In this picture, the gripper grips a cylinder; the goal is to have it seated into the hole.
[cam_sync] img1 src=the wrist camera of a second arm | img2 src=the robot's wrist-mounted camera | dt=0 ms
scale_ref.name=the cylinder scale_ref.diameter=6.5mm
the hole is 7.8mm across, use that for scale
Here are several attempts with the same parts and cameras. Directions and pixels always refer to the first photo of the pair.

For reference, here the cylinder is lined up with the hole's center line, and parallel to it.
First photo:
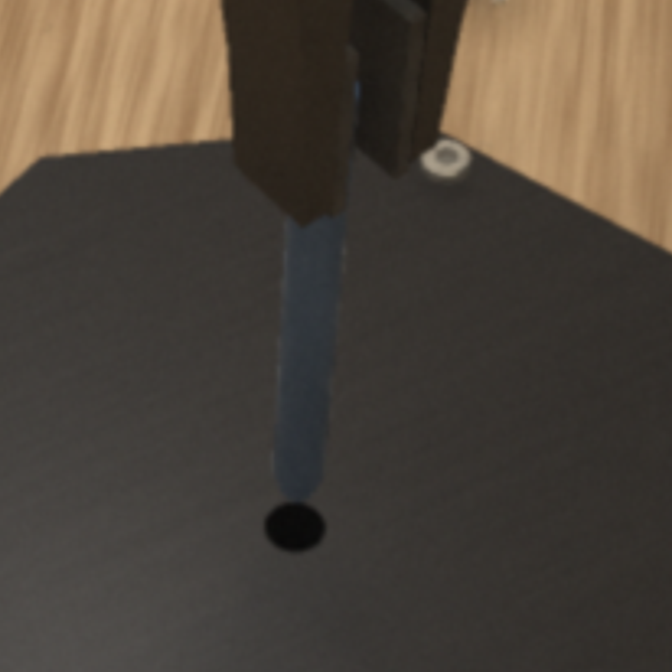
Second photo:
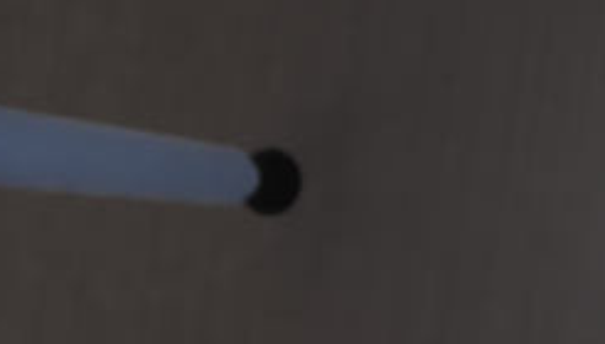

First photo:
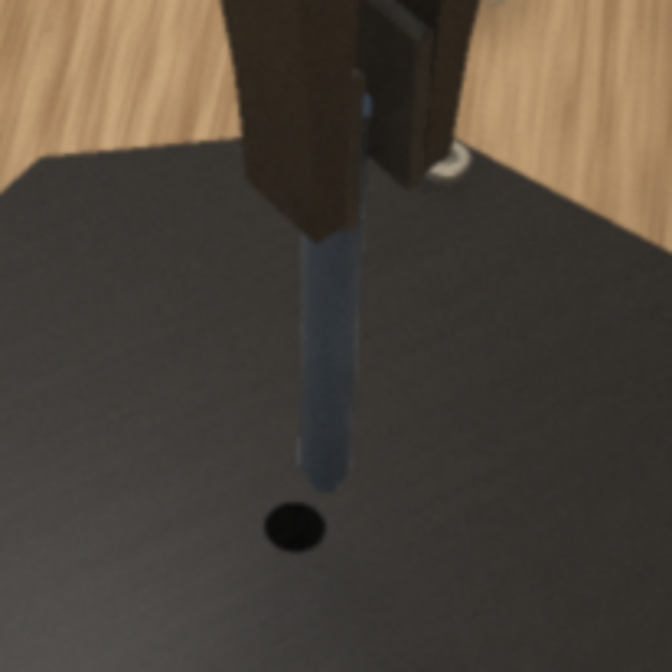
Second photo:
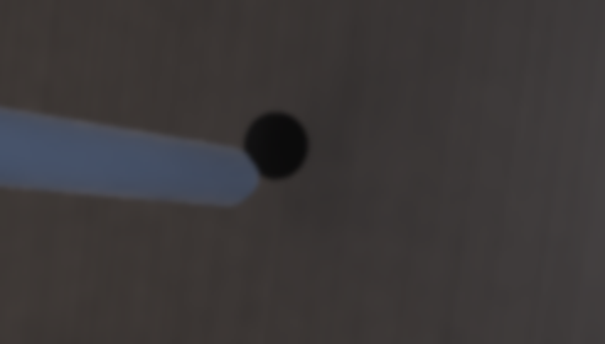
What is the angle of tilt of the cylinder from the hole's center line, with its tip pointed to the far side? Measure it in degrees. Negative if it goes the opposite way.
3
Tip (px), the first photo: (325, 478)
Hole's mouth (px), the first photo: (294, 527)
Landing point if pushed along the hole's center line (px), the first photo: (321, 517)

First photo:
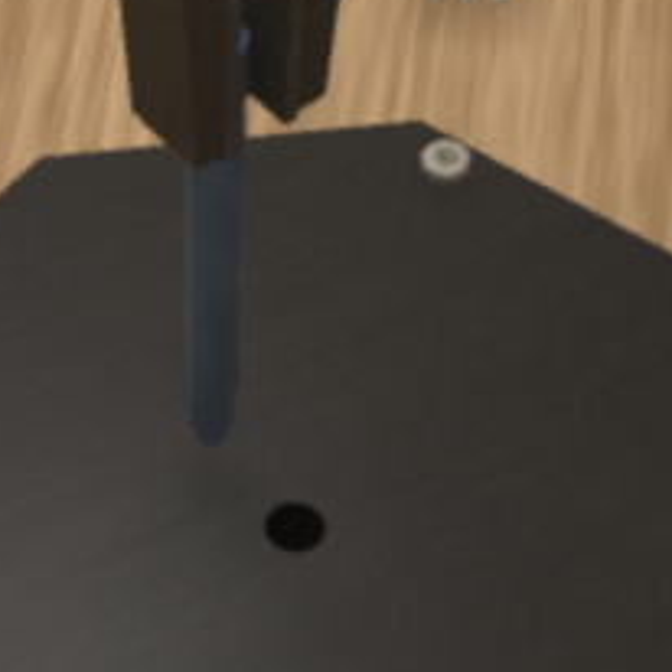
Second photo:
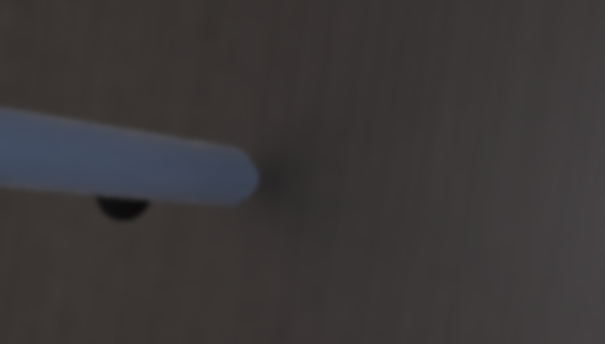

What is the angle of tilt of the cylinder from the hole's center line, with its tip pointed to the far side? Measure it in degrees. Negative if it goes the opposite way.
0
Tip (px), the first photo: (210, 431)
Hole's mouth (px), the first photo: (294, 527)
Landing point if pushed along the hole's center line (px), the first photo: (209, 448)

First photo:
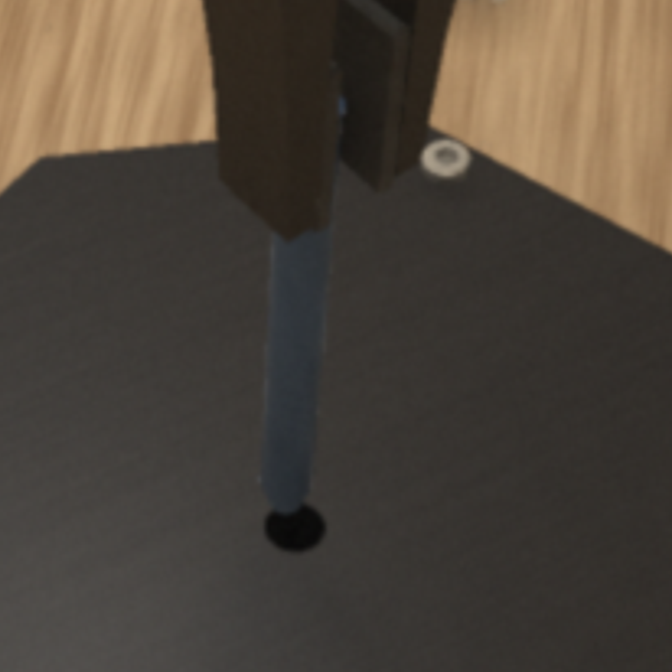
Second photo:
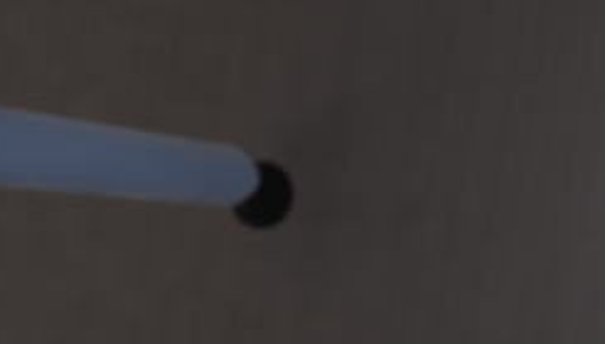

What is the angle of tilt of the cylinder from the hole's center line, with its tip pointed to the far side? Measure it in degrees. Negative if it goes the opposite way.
0
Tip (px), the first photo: (285, 499)
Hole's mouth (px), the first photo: (294, 527)
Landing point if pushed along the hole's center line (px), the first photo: (283, 531)
